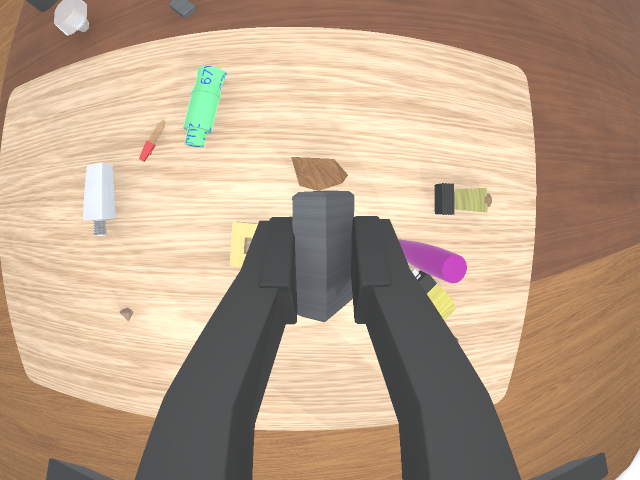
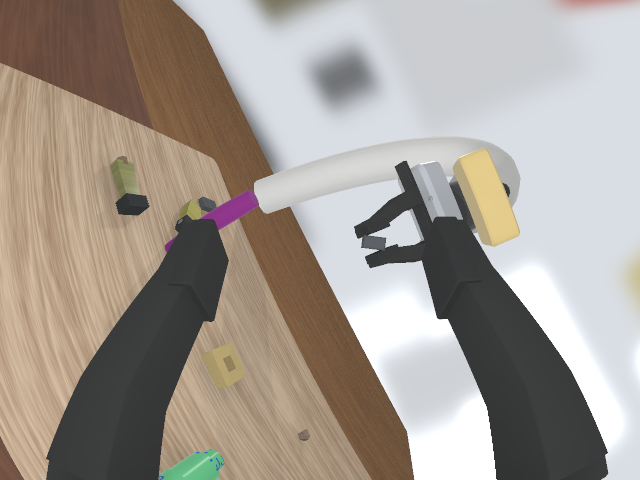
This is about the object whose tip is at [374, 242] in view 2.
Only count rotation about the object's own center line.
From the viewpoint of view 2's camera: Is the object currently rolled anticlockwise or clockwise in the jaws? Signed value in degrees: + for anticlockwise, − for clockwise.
-29
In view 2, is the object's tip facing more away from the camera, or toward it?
toward
